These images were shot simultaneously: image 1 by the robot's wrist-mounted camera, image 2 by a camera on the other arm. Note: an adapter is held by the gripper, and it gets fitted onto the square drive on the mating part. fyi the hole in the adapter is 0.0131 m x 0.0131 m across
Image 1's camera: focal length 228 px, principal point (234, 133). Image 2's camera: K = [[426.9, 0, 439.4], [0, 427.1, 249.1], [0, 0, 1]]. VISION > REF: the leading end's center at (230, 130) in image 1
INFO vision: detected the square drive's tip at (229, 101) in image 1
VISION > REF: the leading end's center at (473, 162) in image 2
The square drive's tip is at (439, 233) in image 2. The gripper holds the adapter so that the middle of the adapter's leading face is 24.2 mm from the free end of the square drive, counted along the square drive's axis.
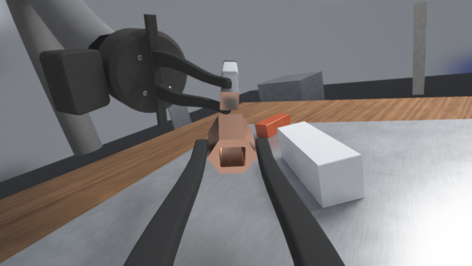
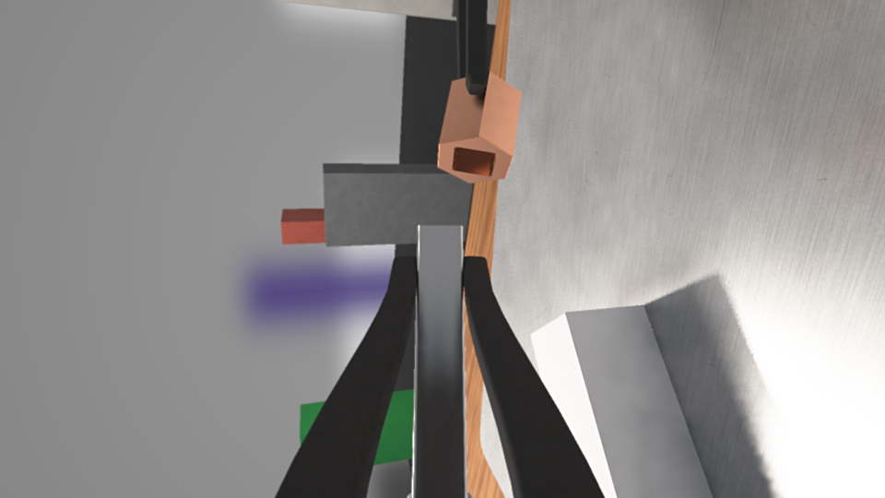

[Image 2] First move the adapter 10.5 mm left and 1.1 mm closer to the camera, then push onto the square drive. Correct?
No. Tilt the adapter's back end 9.6 deg left and 3.6 deg closer to the camera, pivoting on its leading end. Then make that move, and guide it straight on.
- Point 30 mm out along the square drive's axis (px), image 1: (229, 117)
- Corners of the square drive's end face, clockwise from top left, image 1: (220, 91), (239, 92), (238, 110), (220, 110)
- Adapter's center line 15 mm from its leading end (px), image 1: (231, 145)
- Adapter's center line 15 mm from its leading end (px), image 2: (480, 123)
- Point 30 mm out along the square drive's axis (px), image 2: (439, 145)
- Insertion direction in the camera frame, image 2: [0.00, 0.94, -0.33]
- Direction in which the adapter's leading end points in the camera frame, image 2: [-0.17, 0.91, -0.38]
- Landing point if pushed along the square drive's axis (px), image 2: (475, 234)
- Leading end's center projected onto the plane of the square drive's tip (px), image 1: (230, 116)
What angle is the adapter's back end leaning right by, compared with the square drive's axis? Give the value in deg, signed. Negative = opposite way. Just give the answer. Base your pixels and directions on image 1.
3.0
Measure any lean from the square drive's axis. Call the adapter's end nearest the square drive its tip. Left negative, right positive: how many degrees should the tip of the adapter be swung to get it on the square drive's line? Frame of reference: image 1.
3.0°
